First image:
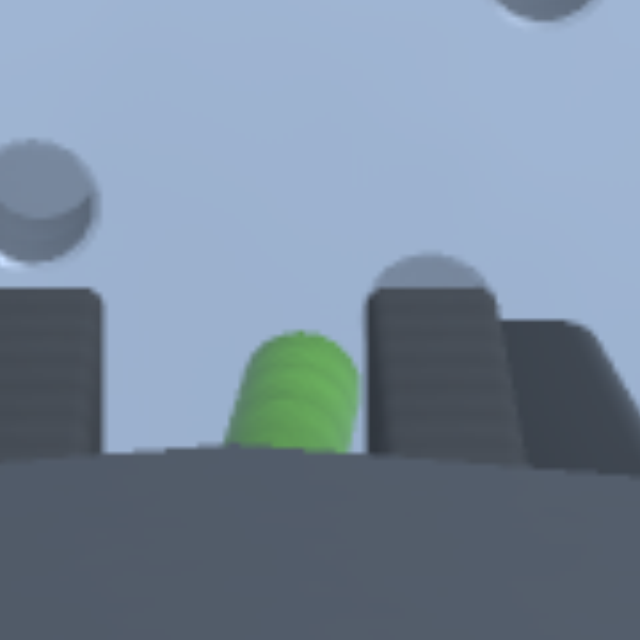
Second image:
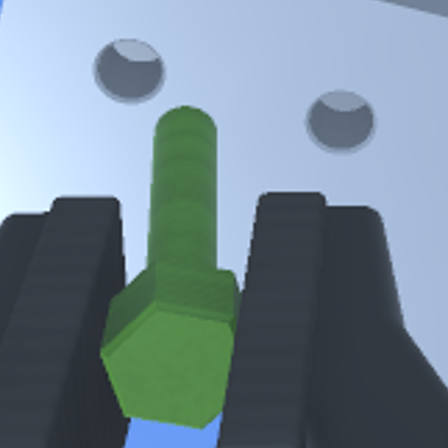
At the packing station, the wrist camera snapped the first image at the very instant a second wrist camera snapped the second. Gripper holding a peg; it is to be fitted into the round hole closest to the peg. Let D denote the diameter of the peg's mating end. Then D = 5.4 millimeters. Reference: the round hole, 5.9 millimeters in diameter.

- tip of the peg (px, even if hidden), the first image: [302, 384]
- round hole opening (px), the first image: [429, 319]
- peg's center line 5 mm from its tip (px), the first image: [293, 419]
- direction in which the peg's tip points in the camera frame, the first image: [0.09, -0.24, 0.97]
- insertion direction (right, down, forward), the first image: [0.00, -0.25, 0.97]
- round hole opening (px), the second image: [129, 71]
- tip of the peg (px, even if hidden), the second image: [185, 131]
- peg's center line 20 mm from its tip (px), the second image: [182, 252]
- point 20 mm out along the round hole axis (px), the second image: [97, 179]
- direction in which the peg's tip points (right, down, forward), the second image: [-0.10, -0.37, 0.93]
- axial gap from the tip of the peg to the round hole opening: 11 mm
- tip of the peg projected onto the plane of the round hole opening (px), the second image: [198, 74]
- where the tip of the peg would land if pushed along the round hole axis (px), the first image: [298, 311]
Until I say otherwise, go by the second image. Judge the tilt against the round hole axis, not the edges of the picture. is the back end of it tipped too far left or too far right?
right
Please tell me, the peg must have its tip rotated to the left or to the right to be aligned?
To the right.
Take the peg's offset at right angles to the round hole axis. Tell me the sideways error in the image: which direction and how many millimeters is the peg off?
Right, 6 mm
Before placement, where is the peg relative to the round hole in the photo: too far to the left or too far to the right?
It's too far to the right.
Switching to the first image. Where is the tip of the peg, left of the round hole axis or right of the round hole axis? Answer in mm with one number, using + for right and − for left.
-6
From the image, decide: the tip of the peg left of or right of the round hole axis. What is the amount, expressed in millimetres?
6 mm left
